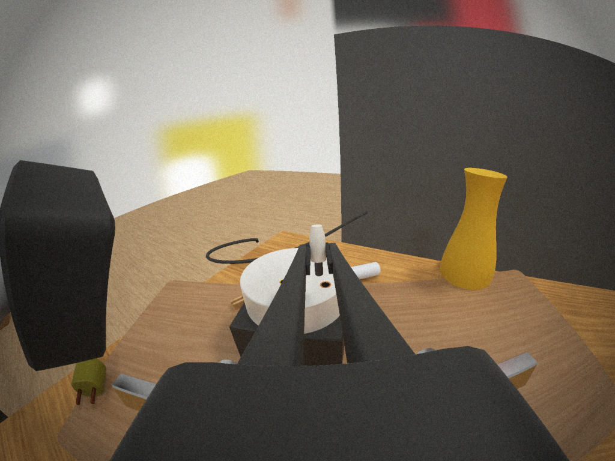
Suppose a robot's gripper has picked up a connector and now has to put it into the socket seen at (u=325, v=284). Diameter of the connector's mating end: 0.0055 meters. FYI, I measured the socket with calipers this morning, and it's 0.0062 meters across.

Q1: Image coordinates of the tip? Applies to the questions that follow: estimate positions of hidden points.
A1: x=319, y=275
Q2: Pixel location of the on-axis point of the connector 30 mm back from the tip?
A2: x=316, y=231
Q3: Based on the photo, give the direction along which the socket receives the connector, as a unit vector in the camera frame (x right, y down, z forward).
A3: [0.05, 0.92, 0.39]
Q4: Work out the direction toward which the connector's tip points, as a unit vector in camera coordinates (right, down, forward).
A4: [0.06, 0.97, 0.23]
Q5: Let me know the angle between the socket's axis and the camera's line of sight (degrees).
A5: 53°
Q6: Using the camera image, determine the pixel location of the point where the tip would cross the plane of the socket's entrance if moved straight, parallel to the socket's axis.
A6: x=320, y=295
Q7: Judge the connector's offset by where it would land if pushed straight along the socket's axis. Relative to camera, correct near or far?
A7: Far
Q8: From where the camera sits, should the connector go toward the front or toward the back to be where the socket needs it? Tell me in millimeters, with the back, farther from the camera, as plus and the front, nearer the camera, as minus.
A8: +12 mm
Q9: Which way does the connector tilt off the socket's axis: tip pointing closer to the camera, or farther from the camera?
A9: Closer
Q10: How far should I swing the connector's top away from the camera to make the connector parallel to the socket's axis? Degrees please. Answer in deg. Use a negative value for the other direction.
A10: -10
